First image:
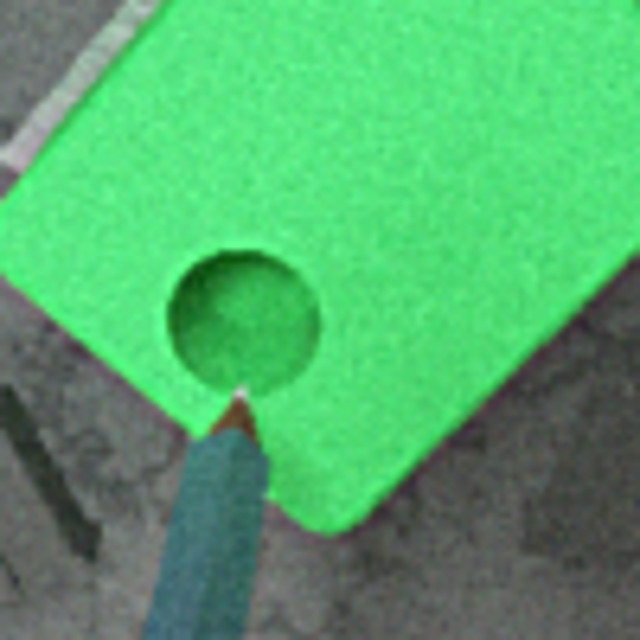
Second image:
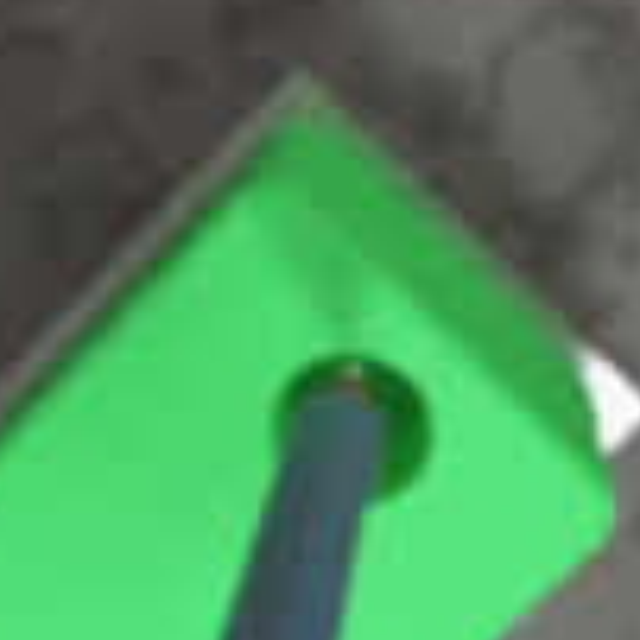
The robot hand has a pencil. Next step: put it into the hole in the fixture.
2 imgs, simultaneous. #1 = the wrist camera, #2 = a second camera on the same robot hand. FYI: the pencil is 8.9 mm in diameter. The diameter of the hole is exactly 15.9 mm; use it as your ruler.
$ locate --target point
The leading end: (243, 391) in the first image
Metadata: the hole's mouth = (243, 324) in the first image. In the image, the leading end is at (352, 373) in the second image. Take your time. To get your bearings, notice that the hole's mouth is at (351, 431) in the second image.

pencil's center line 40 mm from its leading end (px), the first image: (206, 574)
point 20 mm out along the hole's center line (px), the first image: (224, 399)
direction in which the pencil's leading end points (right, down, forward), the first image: [0.00, -0.51, 0.86]
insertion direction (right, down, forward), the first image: [0.01, -0.50, 0.86]
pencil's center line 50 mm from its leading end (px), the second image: (301, 561)
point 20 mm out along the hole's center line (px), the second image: (336, 502)
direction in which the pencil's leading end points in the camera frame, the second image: [0.05, -0.43, 0.90]
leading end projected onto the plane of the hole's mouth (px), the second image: (353, 367)
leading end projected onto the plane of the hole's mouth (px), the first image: (244, 384)

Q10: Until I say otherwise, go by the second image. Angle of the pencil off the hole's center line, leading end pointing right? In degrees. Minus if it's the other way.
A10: 1

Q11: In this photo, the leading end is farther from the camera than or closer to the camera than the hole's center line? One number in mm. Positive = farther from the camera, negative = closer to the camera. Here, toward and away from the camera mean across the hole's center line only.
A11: -6

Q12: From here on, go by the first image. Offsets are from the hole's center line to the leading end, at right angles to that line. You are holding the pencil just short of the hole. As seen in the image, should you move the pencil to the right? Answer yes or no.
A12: No

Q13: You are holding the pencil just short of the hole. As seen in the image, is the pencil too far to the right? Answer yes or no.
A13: Yes
